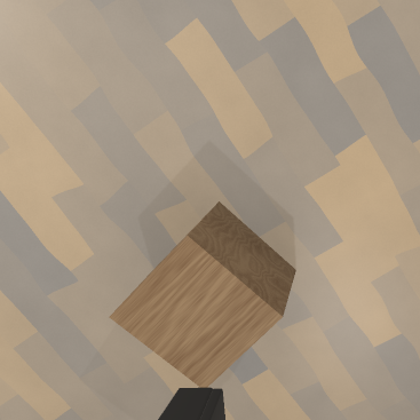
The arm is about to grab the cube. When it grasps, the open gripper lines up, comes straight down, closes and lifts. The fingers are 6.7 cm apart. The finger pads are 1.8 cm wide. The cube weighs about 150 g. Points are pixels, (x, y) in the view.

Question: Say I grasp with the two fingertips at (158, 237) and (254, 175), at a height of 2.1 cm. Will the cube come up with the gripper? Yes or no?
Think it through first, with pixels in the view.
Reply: Way in: a finger hits the cube at (136, 288).
Answer: No
